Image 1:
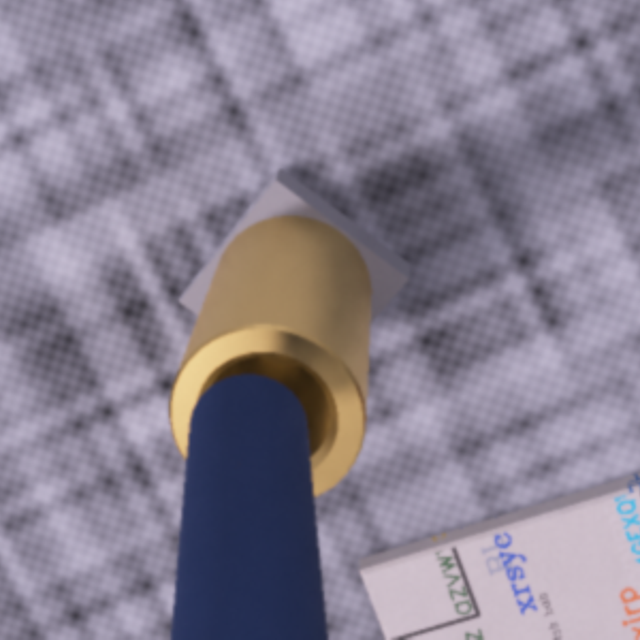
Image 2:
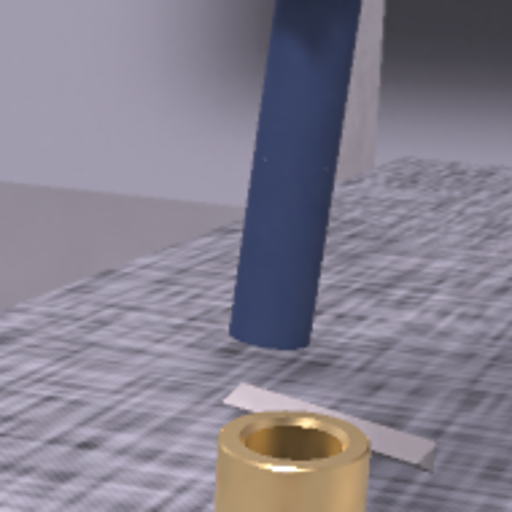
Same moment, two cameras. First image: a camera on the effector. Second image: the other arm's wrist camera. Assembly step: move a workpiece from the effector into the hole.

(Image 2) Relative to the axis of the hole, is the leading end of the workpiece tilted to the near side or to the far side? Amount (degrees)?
Near side, 4°
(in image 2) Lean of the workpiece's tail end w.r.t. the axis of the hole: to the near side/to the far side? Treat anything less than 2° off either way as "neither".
Far side
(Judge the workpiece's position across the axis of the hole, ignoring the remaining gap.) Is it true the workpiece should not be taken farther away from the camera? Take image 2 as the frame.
Yes
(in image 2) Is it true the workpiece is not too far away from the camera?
No
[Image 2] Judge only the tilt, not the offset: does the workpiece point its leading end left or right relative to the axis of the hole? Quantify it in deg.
Left, 5°
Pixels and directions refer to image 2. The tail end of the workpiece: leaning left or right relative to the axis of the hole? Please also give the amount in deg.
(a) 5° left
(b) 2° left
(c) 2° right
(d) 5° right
d
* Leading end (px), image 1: (248, 428)
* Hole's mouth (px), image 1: (266, 418)
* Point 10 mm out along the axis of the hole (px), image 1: (257, 459)
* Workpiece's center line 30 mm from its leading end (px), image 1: (249, 600)
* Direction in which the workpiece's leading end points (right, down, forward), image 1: [0.02, -0.25, 0.97]
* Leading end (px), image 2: (269, 337)
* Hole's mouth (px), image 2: (294, 437)
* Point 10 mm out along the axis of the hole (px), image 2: (298, 377)
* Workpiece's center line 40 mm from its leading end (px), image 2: (307, 80)
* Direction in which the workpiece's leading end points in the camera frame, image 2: [-0.16, 0.96, 0.22]
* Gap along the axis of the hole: 14.7 mm
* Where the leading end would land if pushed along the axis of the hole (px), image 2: (264, 426)
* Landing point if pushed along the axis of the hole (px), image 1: (261, 369)
